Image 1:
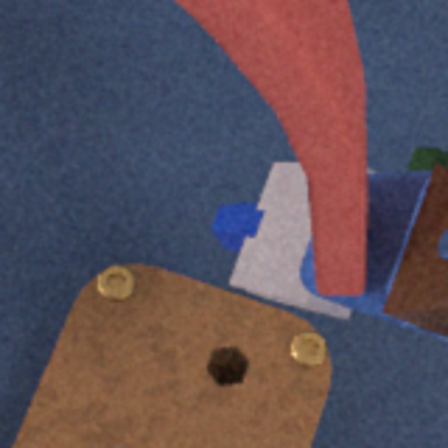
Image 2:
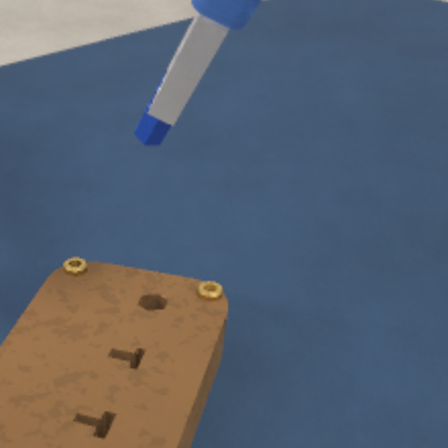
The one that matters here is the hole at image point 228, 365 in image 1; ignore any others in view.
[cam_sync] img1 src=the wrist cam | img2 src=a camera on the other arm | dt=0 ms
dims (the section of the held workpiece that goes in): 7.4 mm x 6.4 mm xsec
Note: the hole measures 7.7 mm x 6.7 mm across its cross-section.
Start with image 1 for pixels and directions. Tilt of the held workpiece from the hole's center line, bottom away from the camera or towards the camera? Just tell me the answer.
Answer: away

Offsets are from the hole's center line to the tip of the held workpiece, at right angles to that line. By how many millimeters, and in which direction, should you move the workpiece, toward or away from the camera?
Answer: 10.3 mm toward the camera

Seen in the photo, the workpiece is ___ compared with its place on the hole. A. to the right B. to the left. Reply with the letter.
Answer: B

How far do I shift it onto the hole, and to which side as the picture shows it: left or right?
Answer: 4.5 mm to the right
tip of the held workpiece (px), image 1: (233, 225)
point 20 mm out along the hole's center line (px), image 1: (237, 332)
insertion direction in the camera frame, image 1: [-0.21, 0.36, 0.91]
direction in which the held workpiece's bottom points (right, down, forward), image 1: [-0.50, -0.06, 0.86]
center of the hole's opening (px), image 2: (152, 300)
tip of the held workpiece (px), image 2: (148, 134)
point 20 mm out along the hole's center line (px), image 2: (156, 229)
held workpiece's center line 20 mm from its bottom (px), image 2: (185, 68)
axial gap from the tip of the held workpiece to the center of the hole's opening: 38.0 mm
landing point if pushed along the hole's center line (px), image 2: (142, 275)
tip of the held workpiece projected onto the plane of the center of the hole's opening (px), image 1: (216, 303)
